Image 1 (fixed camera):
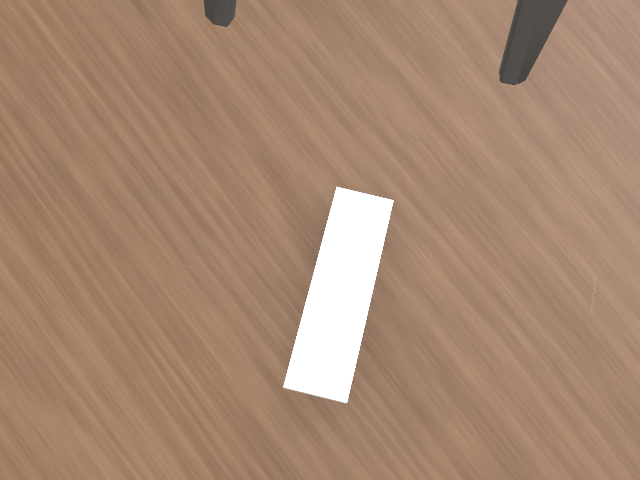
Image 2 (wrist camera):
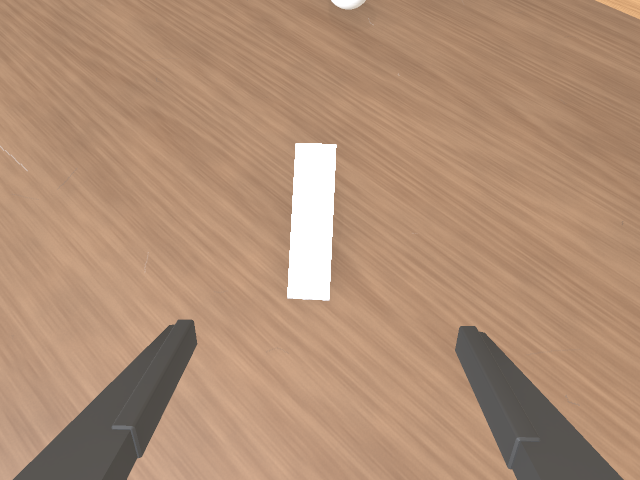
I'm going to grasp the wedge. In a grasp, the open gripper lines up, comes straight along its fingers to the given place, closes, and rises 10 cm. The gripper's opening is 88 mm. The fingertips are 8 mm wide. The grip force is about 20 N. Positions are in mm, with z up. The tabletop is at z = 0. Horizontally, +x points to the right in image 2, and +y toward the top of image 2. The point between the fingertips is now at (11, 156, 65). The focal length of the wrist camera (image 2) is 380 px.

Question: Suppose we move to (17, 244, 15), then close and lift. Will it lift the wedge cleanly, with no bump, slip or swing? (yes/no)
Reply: yes
